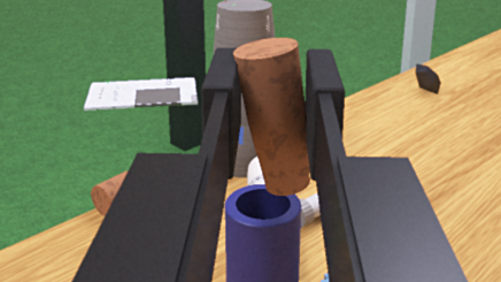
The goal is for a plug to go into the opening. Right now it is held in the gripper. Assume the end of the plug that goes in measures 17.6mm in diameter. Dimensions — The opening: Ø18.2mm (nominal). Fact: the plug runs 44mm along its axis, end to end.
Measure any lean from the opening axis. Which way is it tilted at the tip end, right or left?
right
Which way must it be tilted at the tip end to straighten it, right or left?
left
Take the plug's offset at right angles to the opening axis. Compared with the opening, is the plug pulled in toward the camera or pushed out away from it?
Pulled in
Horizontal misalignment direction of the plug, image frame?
right
